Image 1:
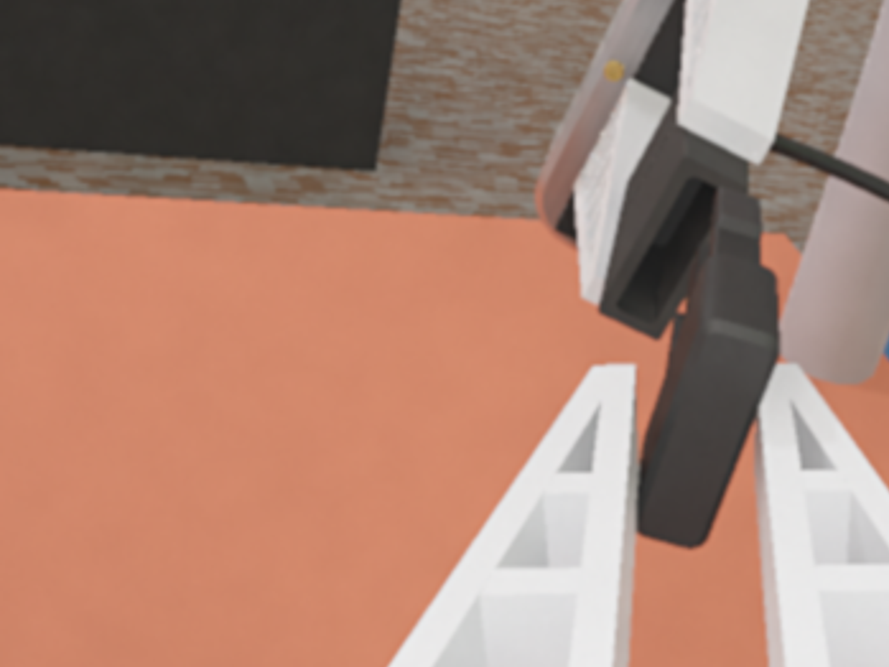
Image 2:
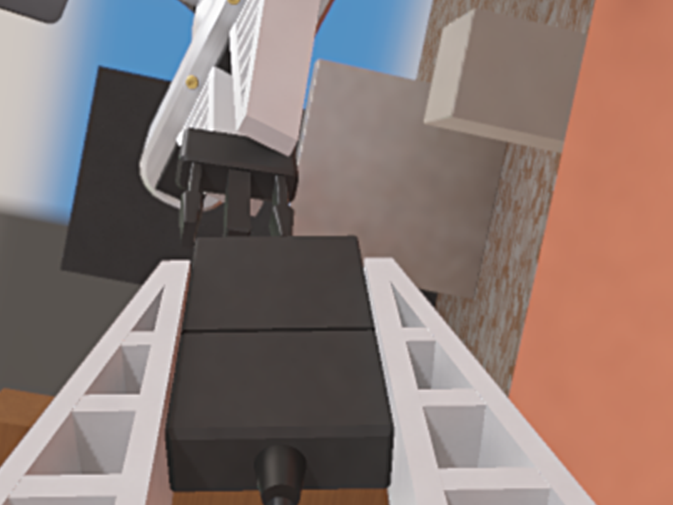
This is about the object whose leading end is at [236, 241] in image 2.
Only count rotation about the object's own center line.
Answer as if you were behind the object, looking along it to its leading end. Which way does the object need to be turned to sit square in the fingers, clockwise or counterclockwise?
counterclockwise
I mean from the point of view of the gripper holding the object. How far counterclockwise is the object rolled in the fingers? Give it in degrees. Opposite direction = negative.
-18
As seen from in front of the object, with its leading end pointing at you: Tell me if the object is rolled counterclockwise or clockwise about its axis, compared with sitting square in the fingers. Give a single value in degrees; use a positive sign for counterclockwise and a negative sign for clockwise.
18
